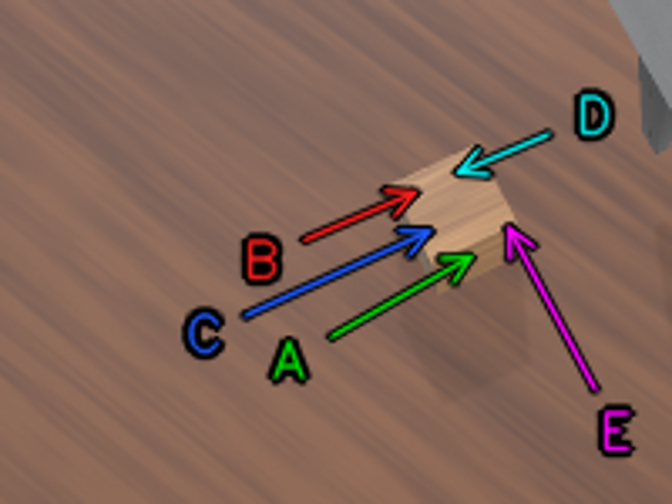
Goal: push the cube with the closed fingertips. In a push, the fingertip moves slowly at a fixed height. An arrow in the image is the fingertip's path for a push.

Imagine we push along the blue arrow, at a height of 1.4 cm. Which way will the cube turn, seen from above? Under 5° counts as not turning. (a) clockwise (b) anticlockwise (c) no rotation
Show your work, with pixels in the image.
The push goes from [245, 315] to [428, 231].
In the image, it goes mostly right.
The center of mass is at [456, 220].
The push's line passes through the center of mass.
Pushing right, through the center of mass, slides it with almost no turn.
Answer: c
